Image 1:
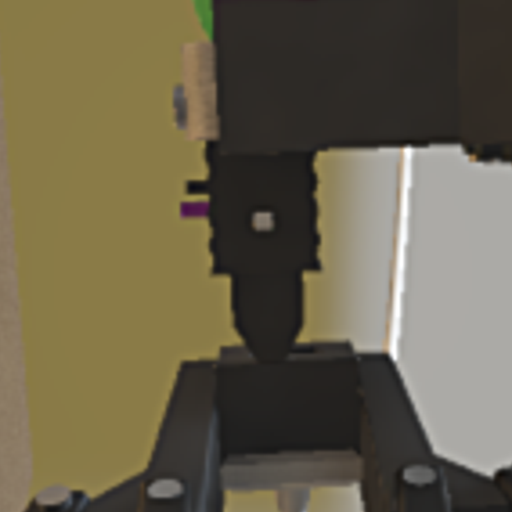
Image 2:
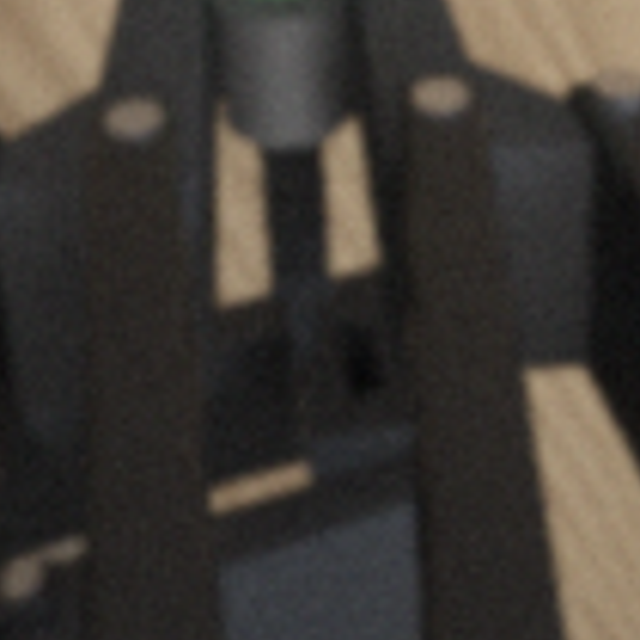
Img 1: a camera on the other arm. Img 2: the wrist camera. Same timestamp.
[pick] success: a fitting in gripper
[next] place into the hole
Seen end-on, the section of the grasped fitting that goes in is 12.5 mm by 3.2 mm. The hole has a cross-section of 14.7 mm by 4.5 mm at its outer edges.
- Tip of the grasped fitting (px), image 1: (271, 359)
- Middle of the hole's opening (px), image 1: (286, 351)
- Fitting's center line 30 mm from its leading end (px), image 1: (263, 186)
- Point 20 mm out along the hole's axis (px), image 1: (281, 241)
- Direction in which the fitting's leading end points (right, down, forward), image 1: [0.04, 0.99, 0.15]
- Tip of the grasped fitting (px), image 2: (305, 346)
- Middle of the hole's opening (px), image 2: (360, 357)
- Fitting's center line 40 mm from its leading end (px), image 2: (285, 66)
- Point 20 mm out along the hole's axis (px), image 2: (354, 222)
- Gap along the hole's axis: 0.2 mm
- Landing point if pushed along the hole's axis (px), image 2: (305, 347)
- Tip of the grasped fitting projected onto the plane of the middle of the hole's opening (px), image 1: (271, 360)

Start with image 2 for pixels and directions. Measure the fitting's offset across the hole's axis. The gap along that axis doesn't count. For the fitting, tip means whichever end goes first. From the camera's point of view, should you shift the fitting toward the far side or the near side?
The near side

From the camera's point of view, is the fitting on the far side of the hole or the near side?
The far side

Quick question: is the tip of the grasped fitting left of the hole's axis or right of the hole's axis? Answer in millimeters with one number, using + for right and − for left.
-6.7

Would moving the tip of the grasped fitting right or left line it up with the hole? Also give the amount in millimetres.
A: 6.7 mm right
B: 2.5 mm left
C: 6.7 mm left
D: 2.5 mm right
A

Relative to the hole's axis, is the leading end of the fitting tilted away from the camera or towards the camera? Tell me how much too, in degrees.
0°
